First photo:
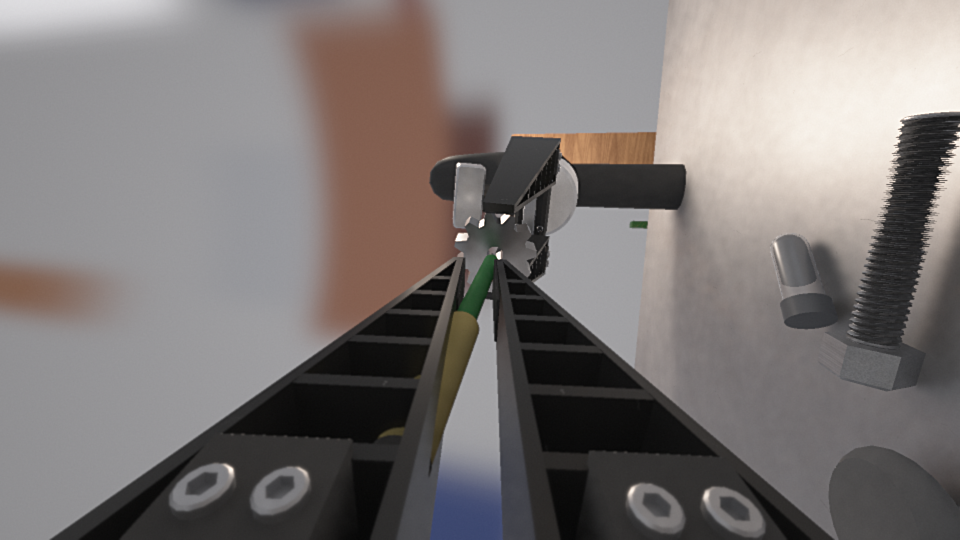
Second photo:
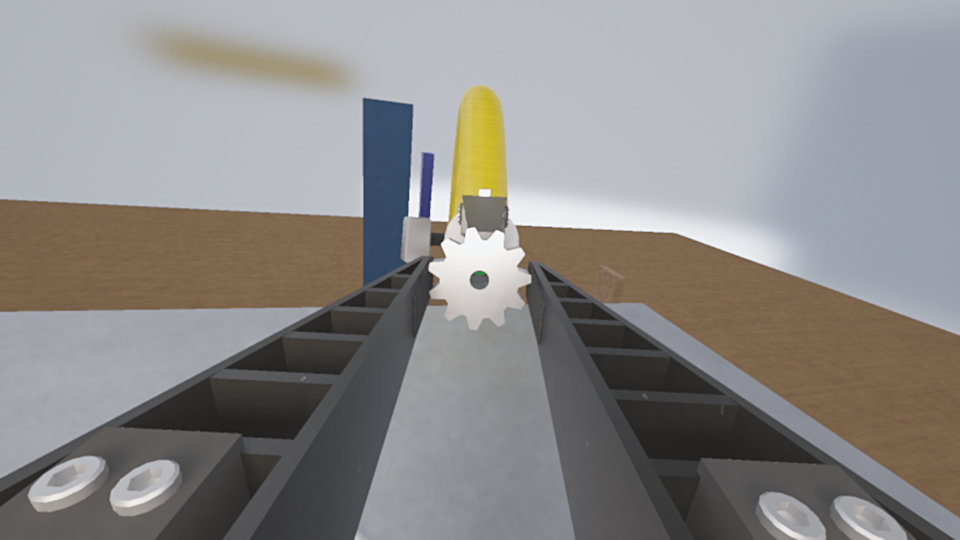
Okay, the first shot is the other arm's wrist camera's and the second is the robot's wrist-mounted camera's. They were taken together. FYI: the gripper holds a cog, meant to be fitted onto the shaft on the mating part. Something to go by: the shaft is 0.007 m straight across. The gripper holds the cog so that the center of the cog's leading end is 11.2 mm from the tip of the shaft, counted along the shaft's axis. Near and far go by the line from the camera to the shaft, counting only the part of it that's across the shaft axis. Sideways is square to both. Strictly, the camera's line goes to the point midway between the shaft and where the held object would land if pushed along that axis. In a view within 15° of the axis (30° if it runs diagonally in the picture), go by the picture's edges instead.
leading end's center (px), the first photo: (494, 254)
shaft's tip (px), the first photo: (491, 261)
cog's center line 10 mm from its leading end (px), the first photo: (494, 248)
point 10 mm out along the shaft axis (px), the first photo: (494, 255)
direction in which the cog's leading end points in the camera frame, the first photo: [-0.04, 0.35, -0.93]
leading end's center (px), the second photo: (479, 274)
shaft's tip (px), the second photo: (479, 267)
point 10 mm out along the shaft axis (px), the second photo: (479, 273)
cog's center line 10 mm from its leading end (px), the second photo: (479, 278)
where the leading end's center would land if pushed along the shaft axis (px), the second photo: (479, 267)
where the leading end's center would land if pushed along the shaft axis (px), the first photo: (491, 261)
